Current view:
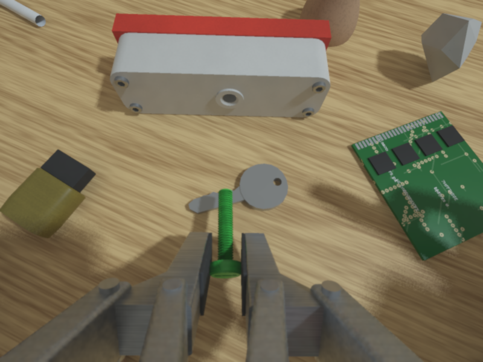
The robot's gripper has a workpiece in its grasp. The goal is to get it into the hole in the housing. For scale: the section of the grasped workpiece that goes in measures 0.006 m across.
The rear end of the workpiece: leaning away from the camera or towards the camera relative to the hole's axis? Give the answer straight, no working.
towards

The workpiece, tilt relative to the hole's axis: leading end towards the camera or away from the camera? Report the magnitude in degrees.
away, 9°

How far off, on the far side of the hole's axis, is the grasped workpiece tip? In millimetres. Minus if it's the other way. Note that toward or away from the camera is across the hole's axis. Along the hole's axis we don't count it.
-0.5

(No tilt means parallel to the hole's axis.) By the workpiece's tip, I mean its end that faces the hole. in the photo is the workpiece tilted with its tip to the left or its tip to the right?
left

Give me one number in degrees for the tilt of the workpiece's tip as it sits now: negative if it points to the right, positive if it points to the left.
+2°
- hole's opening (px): x=229, y=100
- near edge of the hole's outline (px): x=229, y=95
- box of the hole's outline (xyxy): [222, 95, 236, 104]
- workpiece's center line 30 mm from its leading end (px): x=225, y=265
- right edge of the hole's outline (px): x=236, y=100
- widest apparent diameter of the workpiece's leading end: 14 px
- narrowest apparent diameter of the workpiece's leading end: 7 px
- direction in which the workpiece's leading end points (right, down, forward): [-0.03, -0.86, 0.50]
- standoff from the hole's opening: 46.7 mm
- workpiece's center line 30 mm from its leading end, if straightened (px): x=222, y=267
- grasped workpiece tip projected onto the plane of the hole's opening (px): x=228, y=99
